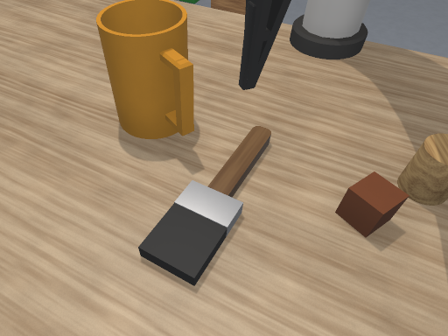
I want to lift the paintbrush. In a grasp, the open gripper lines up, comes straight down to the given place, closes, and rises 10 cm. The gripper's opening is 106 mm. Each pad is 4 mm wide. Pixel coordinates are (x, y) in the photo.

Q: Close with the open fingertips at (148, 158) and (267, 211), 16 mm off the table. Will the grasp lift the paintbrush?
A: No
